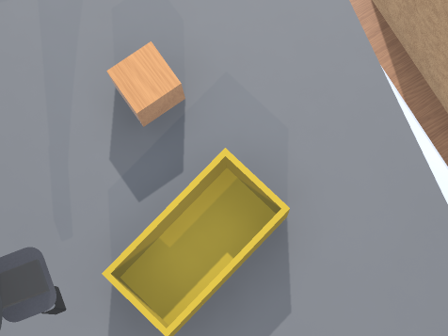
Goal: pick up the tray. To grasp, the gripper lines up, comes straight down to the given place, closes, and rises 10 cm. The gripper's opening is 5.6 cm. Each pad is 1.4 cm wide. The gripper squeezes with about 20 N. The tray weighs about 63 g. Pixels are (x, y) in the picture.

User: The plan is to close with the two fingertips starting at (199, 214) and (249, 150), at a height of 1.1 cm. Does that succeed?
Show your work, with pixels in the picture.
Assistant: Way in: clear.
The fingers overlap it by 3.0 cm from their tips.
Width at the pads: 0.4 cm
Once gripped, the pads press on it head-on.
Weight: about 63 g
Center of mass: (198, 244), 5.8 cm horizontally from the middle of where it's gripped
The pads can hold that.
Answer: Yes
